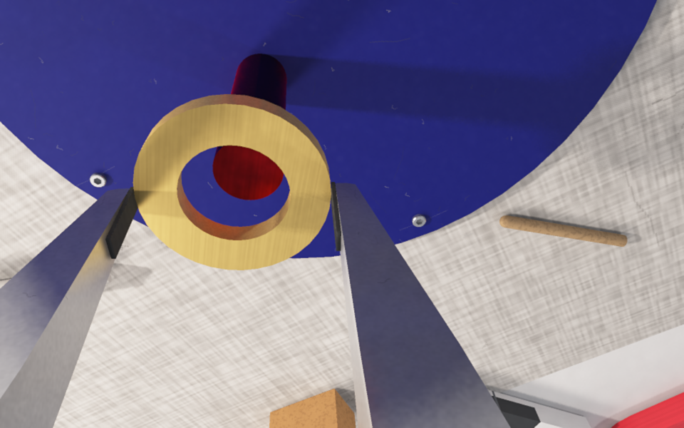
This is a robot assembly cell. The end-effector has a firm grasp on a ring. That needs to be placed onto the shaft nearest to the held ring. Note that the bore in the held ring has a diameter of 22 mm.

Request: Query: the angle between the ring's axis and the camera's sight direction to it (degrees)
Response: 31.2 deg
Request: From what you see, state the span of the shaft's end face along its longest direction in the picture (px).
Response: 72 px
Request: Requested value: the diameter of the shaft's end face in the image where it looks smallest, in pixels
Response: 61 px
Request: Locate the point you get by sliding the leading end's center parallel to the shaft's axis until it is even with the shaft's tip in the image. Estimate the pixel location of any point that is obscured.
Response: [238, 173]
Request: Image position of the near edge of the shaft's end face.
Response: [253, 139]
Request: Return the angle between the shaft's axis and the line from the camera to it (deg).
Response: 30.0 deg
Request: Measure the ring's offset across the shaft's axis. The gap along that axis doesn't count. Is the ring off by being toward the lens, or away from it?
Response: Away from the lens, 1.1 mm.
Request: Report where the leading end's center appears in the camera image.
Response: [236, 182]
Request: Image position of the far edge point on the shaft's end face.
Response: [243, 199]
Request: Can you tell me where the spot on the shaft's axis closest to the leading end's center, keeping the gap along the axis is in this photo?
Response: [247, 179]
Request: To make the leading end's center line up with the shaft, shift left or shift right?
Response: right
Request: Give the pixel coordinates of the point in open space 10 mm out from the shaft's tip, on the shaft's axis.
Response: [244, 196]
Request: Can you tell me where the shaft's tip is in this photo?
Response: [248, 170]
